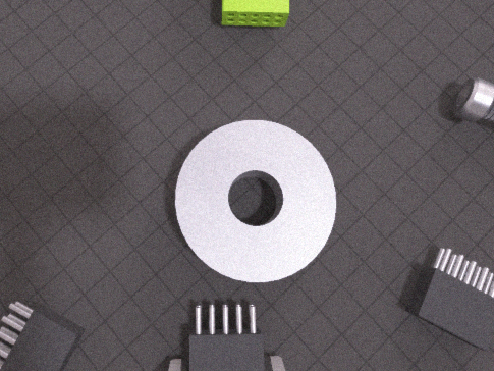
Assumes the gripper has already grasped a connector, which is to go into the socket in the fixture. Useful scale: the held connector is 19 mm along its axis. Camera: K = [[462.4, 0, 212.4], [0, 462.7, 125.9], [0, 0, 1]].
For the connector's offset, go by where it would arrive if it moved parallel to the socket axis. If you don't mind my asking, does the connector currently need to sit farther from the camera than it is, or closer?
closer
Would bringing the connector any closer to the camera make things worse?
No
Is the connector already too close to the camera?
No
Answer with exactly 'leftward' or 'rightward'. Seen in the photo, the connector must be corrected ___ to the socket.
rightward
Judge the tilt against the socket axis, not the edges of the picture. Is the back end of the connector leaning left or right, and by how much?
Right, 3°
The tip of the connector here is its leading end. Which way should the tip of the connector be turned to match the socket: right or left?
Right
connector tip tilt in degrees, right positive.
-3
